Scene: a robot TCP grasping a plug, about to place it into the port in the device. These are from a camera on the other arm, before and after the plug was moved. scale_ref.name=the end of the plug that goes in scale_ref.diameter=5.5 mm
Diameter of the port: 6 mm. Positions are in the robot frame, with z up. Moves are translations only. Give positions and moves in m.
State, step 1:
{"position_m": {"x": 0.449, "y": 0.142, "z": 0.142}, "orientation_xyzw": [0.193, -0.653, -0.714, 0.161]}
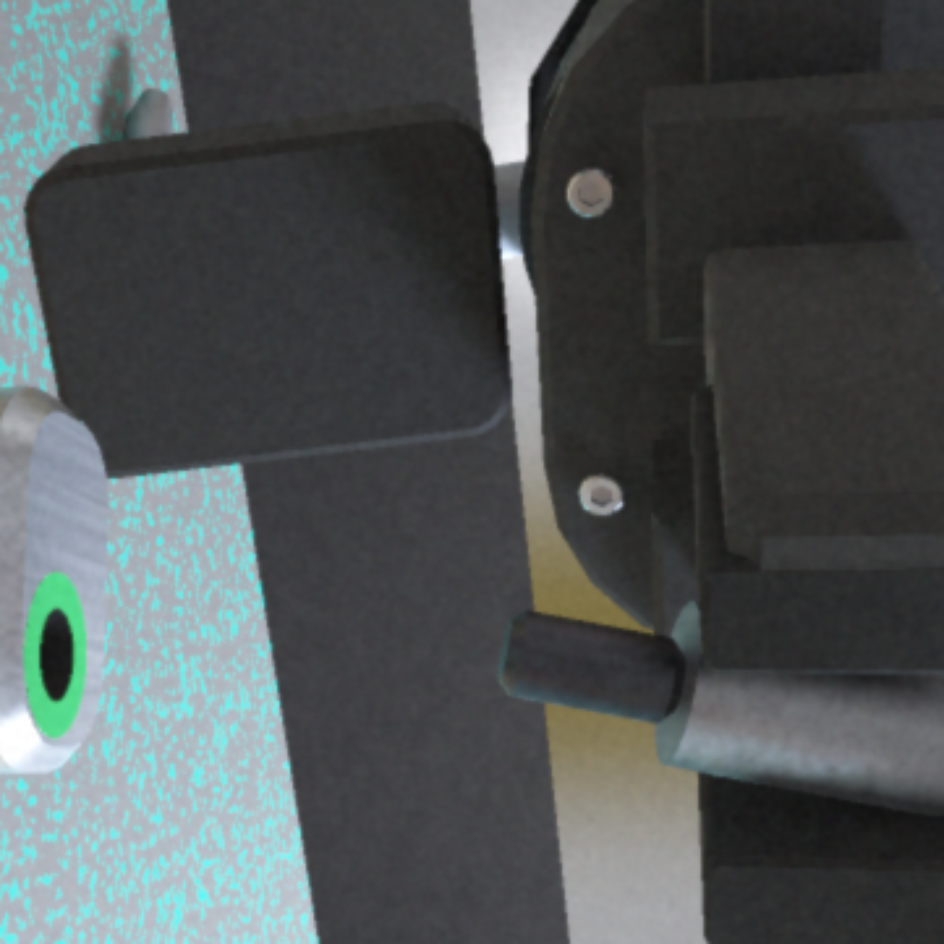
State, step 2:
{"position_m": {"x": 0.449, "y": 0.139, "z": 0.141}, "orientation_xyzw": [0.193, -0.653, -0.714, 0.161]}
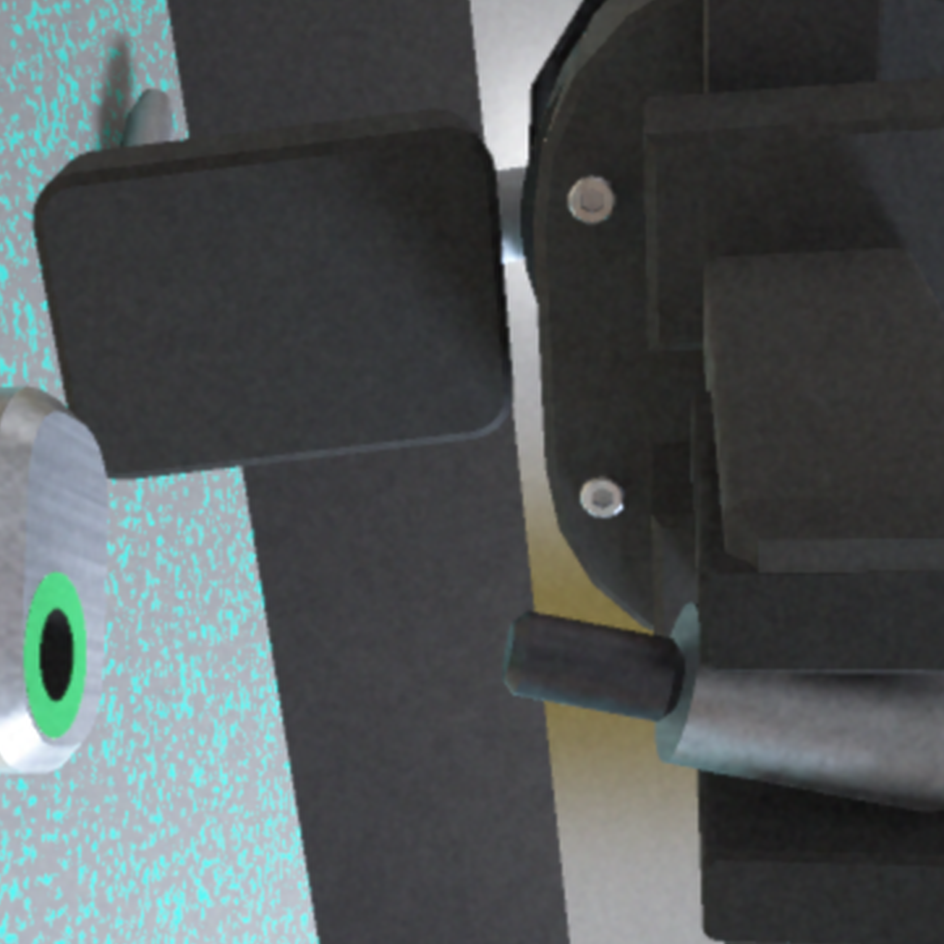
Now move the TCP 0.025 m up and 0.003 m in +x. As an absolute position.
{"x": 0.452, "y": 0.139, "z": 0.166}
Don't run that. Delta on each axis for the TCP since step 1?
{"x": 0.000, "y": -0.003, "z": -0.001}
